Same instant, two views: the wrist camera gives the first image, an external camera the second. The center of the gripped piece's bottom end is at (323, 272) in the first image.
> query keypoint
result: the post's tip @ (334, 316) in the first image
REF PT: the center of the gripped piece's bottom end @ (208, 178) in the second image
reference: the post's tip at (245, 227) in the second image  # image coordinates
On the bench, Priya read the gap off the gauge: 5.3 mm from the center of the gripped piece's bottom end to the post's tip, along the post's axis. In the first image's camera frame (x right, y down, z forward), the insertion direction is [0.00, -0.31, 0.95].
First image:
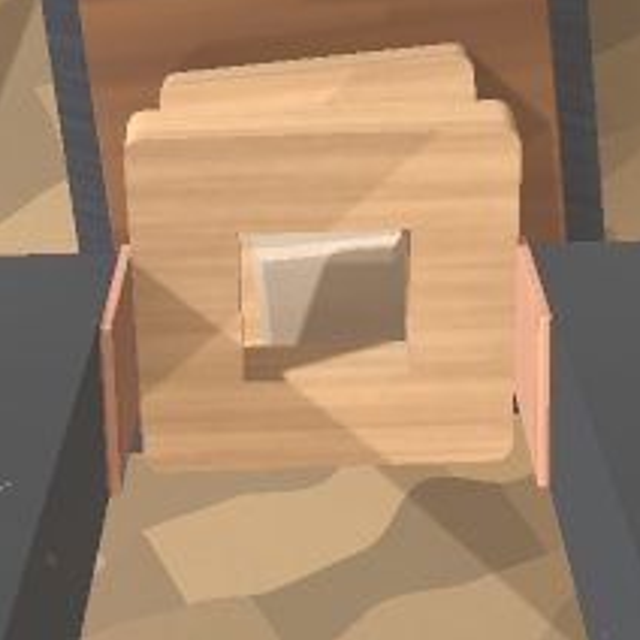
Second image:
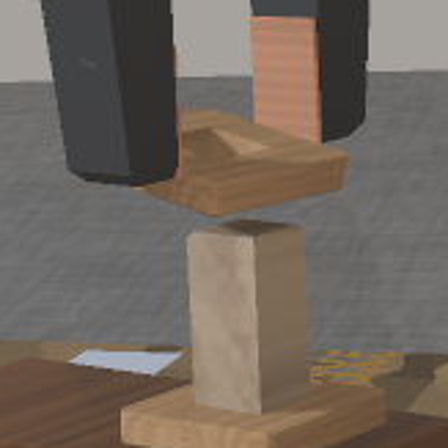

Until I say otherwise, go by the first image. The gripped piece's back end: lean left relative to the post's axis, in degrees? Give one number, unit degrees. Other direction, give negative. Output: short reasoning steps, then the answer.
Leading end at (323, 272)
10 mm back along its center line: (329, 360)
If it were straight, that would be at (324, 331)
The difference has a component of 4.1 px right
At about 18.31 px/mm, that's 4.1 / 18.31 = 0.2 mm
Its back end leans asin(0.2 / 10) = 1° that way, so its leading end points left
So: -1
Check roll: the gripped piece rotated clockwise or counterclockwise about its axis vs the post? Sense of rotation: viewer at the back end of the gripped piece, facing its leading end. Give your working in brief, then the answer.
Across its leading end, its midline runs from (137, 278) to (508, 266)
Matched to the post, that would run from (139, 292) to (508, 252)
So it's rolled about 5° clockwise
So: clockwise
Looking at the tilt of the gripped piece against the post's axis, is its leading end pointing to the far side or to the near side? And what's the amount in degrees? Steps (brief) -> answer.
Leading end at (323, 272)
10 mm back along its center line: (329, 360)
If it were straight, that would be at (324, 331)
The difference has a component of 29.9 px to the far side
At about 17.14 px/mm, that's 29.9 / 17.14 = 1.7 mm
Its back end leans asin(1.7 / 10) = 10° that way, so its leading end points to the near side
So: near side, 10 degrees
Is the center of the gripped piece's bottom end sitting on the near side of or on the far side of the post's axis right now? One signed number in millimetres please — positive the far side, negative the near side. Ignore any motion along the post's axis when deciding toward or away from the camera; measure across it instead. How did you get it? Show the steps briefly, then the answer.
The first image: leading end at (323, 272), post at (334, 316)
The second image: leading end at (208, 178), post at (245, 227)
Let g be the gap along the axis, d the offset away from the first image's camera, and s the offset to the right in the first image
s ≈ -0.6 mm
In the first image it looks -2.6 mm out along the axis: 0.34 g + 0.94 d + 0.01 s = -2.6
In the second image it looks 5.7 mm out along the axis: 0.98 g - 0.13 d + 0.14 s = 5.7
Solving: g = 5.3 mm, d = -4.7 mm
So: -4.7
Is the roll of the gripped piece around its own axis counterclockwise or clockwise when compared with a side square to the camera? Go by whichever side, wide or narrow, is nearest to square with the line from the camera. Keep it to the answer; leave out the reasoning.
clockwise
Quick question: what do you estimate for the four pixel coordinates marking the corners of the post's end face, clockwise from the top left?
(262, 261), (393, 247), (405, 369), (277, 383)
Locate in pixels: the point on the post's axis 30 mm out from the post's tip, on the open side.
(342, 527)
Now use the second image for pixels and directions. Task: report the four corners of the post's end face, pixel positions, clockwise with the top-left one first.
(194, 231), (238, 218), (296, 224), (252, 237)
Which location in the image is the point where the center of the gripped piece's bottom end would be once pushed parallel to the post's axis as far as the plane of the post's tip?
(210, 224)
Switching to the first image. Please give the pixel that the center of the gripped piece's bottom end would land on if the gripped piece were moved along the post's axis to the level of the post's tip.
(322, 244)
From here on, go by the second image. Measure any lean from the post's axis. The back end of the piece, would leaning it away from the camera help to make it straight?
Yes
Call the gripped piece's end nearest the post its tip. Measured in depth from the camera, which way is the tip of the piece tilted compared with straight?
Away from the camera
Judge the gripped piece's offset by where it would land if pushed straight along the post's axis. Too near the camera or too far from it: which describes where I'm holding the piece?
Too far from it.
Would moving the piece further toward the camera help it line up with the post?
Yes
